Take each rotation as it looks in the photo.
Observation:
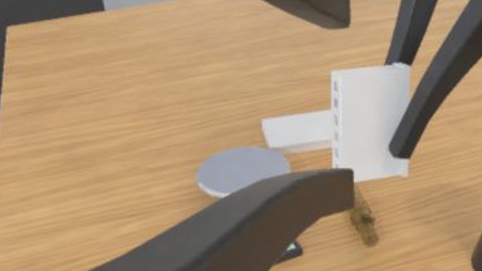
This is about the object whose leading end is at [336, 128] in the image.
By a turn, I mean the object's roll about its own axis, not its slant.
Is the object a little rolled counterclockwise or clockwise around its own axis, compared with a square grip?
Counterclockwise
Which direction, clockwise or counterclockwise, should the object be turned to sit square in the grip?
Clockwise
